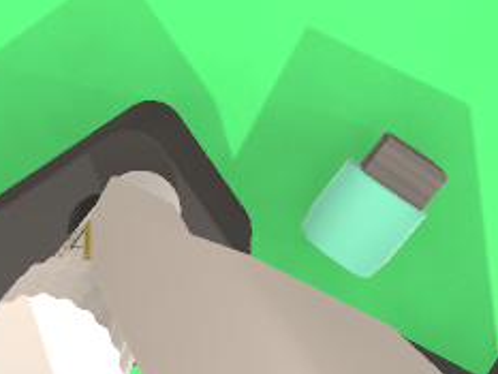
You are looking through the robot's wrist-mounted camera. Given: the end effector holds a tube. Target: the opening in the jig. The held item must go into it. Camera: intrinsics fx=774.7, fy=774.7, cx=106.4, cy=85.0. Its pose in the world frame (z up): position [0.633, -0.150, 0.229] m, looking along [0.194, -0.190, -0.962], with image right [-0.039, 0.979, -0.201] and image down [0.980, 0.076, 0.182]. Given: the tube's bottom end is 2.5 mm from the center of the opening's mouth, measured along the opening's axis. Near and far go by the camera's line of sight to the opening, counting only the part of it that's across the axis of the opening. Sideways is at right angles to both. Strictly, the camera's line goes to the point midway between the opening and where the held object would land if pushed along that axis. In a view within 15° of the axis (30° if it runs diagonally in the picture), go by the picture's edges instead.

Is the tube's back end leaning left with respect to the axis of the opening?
yes
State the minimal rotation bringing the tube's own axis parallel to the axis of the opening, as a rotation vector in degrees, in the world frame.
[-2, 1, 0]
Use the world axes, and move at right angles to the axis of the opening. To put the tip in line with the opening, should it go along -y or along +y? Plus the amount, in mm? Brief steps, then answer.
Move right ≈ -4.5 mm, along [0.39, 0.92, 0.00]
Move farther from the camera ≈ 10.6 mm, along [0.92, -0.39, 0.00]
y: -4.5 × 0.92 + 10.6 × -0.39 = -8.3 mm
Answer: 8.3 mm -y
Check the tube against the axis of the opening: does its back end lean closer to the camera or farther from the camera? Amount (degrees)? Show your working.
If it were straight, the tube would be seen about 21° from end-on
It's seen about 21° from end-on
Its back end leans 21 - 21 = 0°
Answer: 0 degrees
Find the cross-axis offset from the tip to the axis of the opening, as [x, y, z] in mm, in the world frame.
[8.0, -8.3, 0.0]
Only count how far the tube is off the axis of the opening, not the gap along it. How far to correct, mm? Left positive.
4.5 mm
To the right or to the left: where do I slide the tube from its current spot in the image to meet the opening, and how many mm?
To the left, 4.5 mm
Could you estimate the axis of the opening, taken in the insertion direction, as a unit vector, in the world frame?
[0.00, 0.00, -1.00]
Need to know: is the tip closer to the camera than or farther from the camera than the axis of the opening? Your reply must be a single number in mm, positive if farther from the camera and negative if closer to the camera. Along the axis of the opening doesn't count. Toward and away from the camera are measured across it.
-10.6
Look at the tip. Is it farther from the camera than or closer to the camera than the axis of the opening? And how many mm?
10.6 mm closer
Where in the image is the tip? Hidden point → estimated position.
(143, 206)
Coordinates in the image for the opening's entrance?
(107, 232)
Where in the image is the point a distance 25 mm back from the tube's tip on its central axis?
(118, 246)
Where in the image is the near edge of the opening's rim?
(124, 198)
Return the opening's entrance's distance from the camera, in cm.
17.8 cm
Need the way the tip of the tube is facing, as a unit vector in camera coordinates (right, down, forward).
[0.23, -0.16, 0.96]
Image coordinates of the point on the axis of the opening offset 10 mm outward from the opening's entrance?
(97, 249)
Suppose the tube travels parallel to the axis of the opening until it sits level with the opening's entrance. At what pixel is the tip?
(144, 202)
